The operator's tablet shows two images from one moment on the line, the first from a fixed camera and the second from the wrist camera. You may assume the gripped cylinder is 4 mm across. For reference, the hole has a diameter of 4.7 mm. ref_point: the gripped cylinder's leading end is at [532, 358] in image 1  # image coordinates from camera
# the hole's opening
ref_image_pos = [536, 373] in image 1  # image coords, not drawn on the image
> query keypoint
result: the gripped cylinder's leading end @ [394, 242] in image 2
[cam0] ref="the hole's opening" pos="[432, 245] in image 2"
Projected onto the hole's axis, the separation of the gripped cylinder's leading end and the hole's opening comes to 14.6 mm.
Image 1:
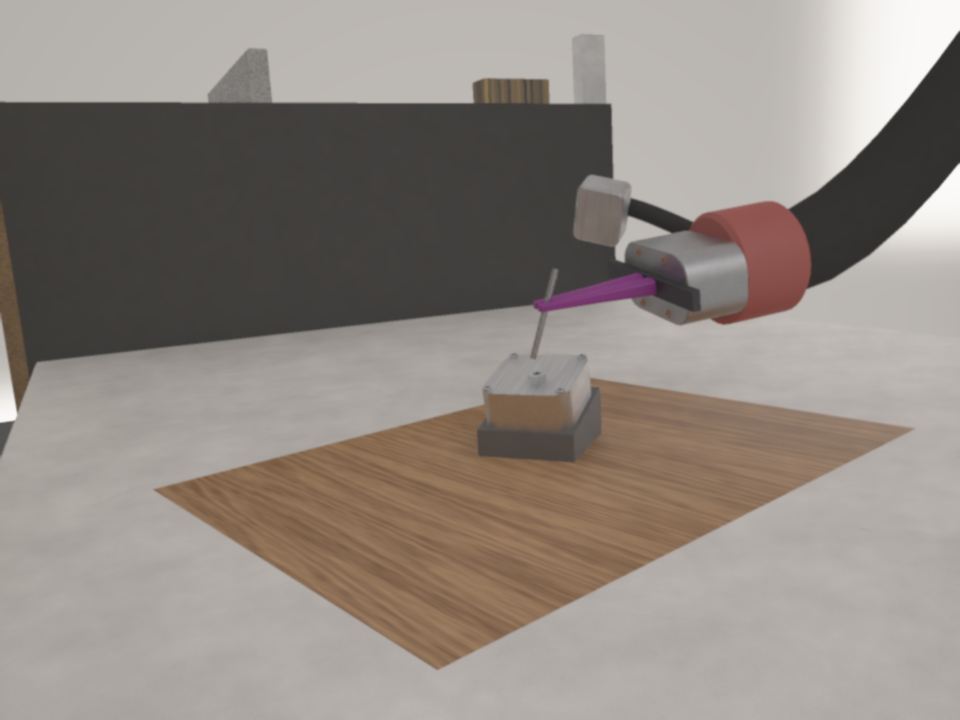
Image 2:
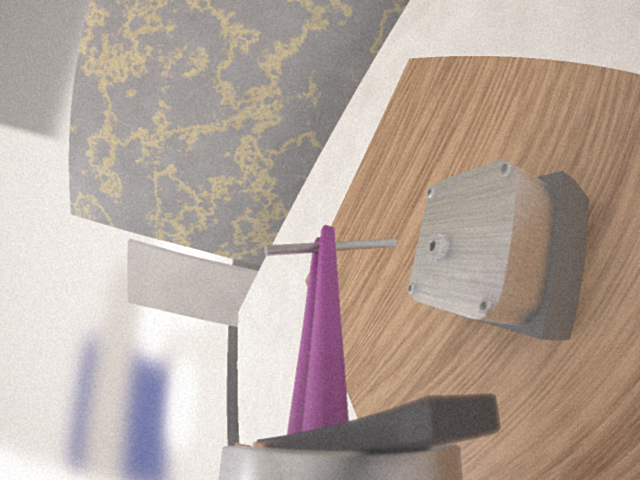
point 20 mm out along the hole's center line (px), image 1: [533, 345]
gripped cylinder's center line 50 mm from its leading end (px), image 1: [552, 282]
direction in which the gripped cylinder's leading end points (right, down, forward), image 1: [-0.22, 0.94, 0.26]
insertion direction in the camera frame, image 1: [0.14, 0.92, 0.38]
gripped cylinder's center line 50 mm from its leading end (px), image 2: [287, 249]
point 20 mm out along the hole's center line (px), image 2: [392, 234]
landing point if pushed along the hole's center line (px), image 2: [421, 249]
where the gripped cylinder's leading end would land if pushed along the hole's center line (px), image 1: [535, 379]

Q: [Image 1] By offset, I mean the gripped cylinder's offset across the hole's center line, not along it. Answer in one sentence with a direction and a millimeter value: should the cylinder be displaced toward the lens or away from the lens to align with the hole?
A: It should be displaced 8.9 mm away from the lens.

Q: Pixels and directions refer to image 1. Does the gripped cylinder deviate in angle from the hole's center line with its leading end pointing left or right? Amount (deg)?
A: left, 21°

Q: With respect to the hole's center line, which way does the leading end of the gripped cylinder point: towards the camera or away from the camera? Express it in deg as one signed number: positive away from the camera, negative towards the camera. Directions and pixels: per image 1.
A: -7

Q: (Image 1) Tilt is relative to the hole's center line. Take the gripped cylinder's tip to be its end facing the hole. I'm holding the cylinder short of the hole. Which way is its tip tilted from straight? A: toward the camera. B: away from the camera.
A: A
